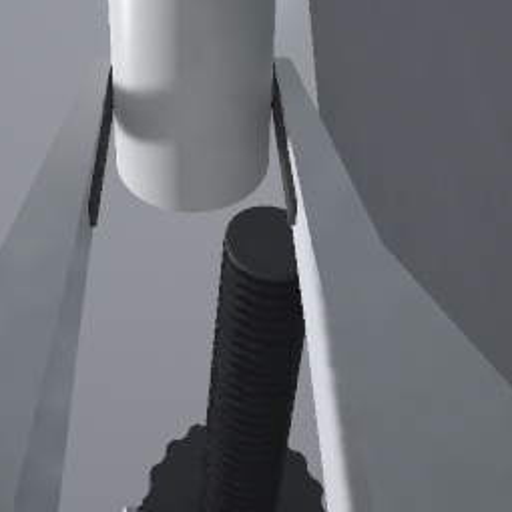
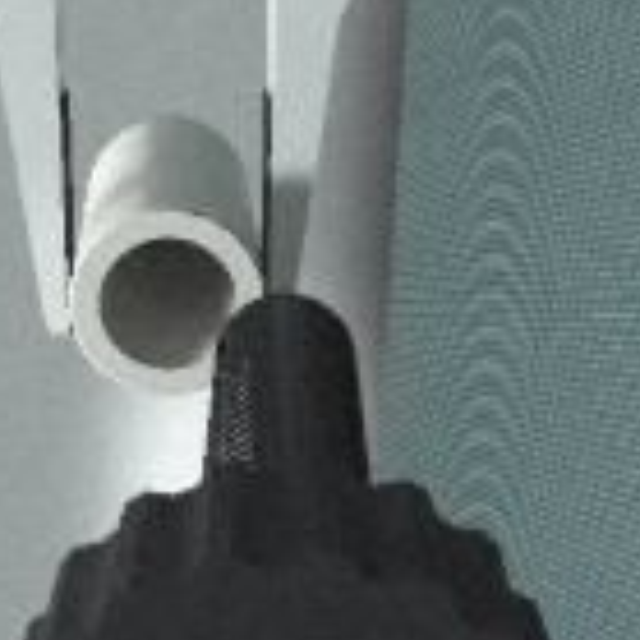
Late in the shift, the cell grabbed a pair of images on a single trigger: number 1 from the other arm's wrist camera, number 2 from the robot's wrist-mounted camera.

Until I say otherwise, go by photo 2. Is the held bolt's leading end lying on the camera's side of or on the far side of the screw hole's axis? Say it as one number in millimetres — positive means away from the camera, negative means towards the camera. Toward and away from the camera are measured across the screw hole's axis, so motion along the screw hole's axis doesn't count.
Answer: 2.1
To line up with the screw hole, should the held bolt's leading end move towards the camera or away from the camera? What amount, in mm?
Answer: Towards, 2.1 mm
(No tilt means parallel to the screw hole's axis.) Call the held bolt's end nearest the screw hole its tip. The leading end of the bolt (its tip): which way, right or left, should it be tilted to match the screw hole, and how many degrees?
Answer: Left, 3.4°
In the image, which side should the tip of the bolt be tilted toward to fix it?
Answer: Left
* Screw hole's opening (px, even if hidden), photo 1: (192, 157)
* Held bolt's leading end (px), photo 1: (271, 238)
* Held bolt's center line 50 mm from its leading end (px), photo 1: (250, 401)
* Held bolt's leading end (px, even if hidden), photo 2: (285, 357)
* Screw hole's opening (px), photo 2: (168, 304)
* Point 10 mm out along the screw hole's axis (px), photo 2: (168, 325)
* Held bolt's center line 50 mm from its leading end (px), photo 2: (285, 507)
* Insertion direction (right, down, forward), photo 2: [-0.06, -0.35, 0.94]
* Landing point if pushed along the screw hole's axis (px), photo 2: (276, 308)
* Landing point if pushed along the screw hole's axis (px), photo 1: (275, 154)
